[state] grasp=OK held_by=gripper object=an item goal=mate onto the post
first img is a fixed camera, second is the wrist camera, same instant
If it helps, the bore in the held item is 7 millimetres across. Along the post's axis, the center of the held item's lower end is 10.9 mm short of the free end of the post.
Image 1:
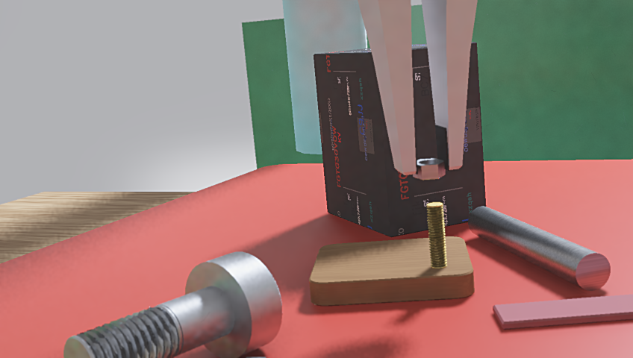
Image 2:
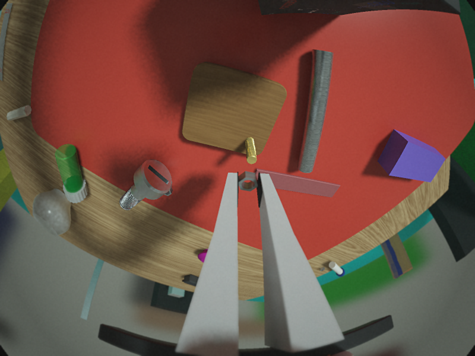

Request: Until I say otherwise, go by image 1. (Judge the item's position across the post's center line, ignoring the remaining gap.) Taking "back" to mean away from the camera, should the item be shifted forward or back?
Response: back
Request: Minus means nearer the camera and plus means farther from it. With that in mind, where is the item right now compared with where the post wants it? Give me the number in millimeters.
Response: -4.7 mm
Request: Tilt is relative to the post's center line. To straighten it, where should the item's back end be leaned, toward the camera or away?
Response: It should be leaned away from the camera.
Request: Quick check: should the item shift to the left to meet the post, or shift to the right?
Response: It should shift to the right.
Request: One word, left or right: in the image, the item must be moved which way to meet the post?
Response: right
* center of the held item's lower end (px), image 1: (429, 176)
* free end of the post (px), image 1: (434, 204)
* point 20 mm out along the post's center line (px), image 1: (430, 147)
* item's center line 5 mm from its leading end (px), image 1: (428, 162)
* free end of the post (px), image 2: (251, 160)
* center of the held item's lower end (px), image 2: (247, 177)
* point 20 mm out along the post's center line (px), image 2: (254, 183)
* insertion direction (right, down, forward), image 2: [0.00, -0.65, 0.76]
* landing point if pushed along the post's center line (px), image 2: (246, 165)
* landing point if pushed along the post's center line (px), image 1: (431, 207)
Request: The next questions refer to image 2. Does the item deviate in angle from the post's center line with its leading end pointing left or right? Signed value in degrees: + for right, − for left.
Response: +1
